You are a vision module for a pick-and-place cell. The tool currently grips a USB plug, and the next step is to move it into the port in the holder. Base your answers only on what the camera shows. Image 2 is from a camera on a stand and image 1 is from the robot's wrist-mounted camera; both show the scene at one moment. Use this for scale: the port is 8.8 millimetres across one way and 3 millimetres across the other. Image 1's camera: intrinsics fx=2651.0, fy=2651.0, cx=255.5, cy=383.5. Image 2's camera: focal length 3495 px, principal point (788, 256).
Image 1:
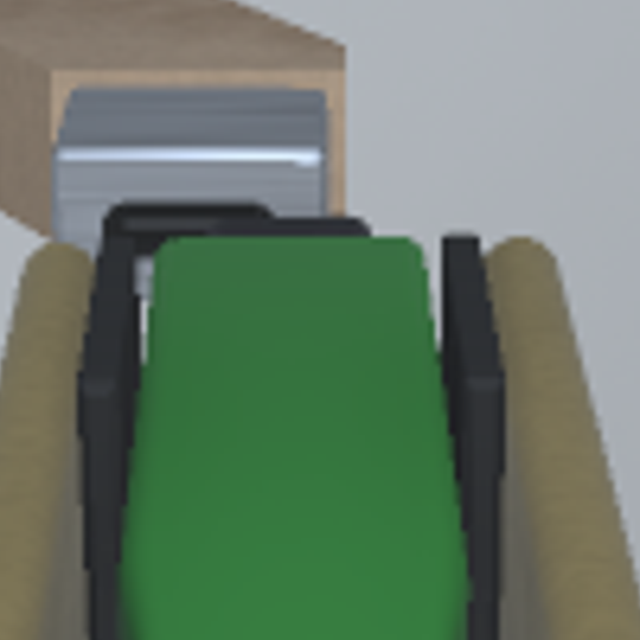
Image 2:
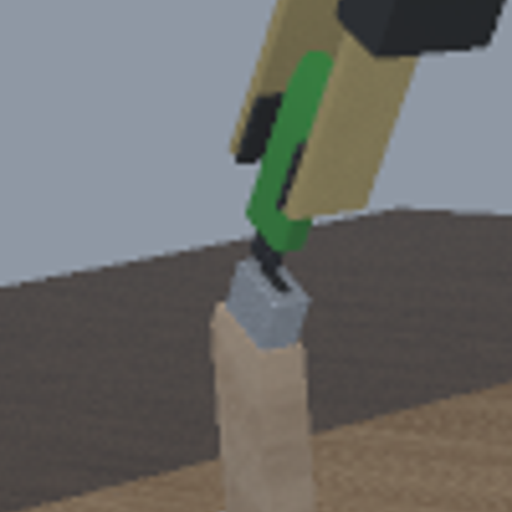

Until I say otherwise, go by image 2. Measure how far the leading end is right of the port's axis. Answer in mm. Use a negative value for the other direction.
-3.1
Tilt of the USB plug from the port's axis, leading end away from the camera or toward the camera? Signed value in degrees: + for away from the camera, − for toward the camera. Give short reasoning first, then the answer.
If it were straight, the USB plug would be seen about 55° from end-on
It's seen about 56° from end-on
Its rear end leans 56 - 55 = 1° away from the camera, so its leading end points toward the camera
Answer: -1
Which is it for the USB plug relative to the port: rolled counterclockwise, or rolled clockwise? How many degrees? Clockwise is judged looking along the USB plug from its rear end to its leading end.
Counterclockwise, 1 deg
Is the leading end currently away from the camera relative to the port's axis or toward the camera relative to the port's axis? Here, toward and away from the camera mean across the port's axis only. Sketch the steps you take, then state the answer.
Image 2: leading end at (263, 261), port at (275, 279)
Image 1: leading end at (289, 238), port at (190, 230)
Let g be the gap along the axis, d the offset away from image 2's camera, and s the offset to the right in image 2
s ≈ -3.1 mm
In image 2 it looks 2.5 mm out along the axis: 0.81 g + 0.58 d = 2.5
In image 1 it looks 5.0 mm across the axis (right is positive): 0.83 d - 0.56 s = 5.0
Solving: g = 0.3 mm, d = 3.9 mm
Answer: Away
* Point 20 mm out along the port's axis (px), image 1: (170, 388)
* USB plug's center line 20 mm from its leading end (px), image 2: (292, 176)
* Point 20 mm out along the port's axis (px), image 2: (302, 194)
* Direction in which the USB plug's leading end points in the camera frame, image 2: [-0.34, 0.79, 0.51]
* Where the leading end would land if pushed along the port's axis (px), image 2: (263, 262)
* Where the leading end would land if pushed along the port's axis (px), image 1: (289, 236)
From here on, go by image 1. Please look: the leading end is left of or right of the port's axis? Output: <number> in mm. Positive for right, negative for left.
+5.0
